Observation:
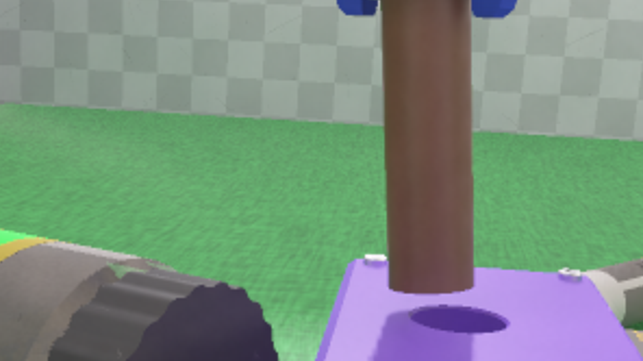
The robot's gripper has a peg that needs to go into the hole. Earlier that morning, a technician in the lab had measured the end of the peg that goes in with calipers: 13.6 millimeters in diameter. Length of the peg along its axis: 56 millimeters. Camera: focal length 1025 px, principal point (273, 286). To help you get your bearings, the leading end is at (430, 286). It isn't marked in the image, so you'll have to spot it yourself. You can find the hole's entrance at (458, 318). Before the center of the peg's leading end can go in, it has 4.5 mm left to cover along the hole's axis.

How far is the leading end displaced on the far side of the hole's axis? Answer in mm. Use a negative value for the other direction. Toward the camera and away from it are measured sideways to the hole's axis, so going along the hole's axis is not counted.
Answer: 1.3
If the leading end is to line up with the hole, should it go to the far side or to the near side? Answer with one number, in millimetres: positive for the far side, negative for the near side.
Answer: -1.3
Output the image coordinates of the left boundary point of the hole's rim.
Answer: (411, 314)
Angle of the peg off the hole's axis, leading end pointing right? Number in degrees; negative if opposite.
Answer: 6
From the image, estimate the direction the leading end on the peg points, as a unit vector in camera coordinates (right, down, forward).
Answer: [0.05, 0.98, 0.18]
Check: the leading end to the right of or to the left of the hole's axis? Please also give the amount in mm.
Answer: 4.8 mm left
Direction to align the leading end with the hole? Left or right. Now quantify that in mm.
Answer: 4.8 mm right
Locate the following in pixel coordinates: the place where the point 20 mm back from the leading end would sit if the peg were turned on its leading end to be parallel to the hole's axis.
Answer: (441, 161)
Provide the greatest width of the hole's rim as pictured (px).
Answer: 96
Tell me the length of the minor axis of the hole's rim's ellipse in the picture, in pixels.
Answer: 25
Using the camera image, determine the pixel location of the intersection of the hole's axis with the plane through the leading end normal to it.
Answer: (461, 291)
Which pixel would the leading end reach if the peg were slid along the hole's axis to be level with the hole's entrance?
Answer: (428, 313)
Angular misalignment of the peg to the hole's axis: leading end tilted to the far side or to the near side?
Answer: Near side
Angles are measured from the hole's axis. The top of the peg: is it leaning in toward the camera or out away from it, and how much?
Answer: Out away from the camera, 3 degrees
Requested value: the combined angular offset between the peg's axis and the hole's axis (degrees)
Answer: 7
